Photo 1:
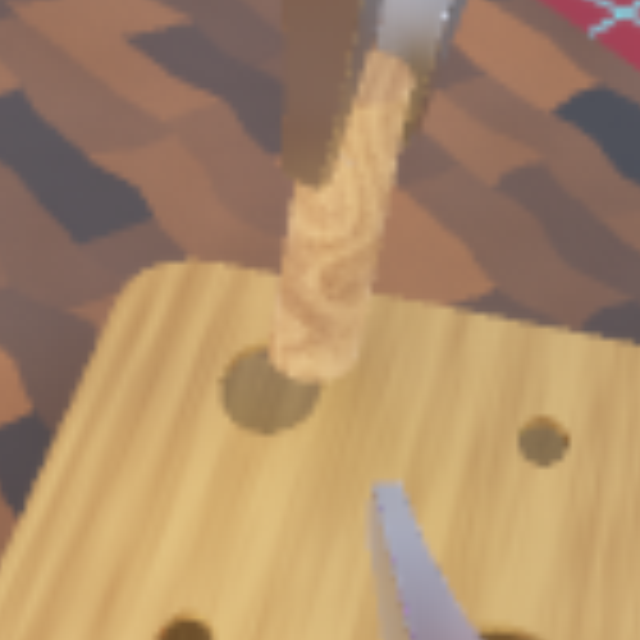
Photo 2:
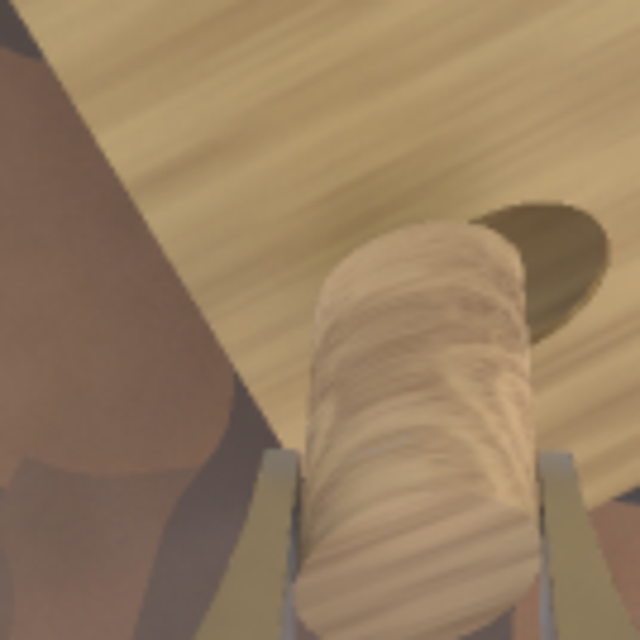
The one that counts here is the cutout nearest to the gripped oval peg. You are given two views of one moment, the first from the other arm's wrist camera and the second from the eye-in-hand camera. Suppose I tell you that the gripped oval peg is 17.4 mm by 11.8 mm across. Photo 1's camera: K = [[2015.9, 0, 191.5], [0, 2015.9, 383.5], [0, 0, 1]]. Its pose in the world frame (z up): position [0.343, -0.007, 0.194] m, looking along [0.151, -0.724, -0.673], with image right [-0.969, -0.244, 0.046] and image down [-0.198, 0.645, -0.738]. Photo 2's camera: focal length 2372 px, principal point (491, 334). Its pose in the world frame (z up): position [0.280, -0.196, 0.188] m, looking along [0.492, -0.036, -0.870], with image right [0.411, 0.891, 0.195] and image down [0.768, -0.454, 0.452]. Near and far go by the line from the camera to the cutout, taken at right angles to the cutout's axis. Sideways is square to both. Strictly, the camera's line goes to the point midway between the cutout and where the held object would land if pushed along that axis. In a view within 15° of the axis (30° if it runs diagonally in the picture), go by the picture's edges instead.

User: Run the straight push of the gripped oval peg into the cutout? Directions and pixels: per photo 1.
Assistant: Not yet. Tilt the gripped oval peg's tail end 3.4 deg to the left and 9.5 deg nearer to the camera, pivoting on its leading end. Twist it 2.1 deg anticlockwise, as seen from its tail end. Move the gripped oval peg 5.0 mm to the left and 5.7 mm nearer to the camera. Then guide it straight in.

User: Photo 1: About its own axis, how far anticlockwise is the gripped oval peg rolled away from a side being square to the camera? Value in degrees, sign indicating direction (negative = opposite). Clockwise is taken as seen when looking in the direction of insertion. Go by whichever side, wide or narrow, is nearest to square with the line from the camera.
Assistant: -7.0

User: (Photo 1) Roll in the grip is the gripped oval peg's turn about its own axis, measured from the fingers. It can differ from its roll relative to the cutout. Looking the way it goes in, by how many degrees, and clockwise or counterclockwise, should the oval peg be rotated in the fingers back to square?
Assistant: It should be rotated 23.6° clockwise back to square.

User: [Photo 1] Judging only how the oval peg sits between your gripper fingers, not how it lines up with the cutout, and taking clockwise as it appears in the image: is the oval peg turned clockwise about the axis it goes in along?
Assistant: No
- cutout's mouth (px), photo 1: (271, 385)
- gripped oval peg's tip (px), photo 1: (313, 346)
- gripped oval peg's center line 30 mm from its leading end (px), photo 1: (351, 143)
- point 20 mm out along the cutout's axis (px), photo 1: (282, 266)
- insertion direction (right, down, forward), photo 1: [-0.05, 0.74, 0.67]
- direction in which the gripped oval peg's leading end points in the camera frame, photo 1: [-0.12, 0.83, 0.54]
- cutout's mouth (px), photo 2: (504, 283)
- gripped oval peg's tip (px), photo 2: (419, 292)
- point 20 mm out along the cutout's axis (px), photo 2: (557, 399)
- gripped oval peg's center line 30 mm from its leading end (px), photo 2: (418, 499)
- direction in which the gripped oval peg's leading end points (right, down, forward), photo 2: [-0.02, -0.50, 0.87]
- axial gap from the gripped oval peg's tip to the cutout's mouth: 2.5 mm
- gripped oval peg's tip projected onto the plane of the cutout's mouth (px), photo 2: (413, 278)
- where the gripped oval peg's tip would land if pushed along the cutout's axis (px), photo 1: (312, 361)

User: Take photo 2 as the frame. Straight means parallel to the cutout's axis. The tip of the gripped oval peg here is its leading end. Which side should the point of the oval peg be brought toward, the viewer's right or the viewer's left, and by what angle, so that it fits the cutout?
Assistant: The viewer's left, 10.1°

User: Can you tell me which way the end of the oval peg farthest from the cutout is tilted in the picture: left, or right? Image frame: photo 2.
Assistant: Left
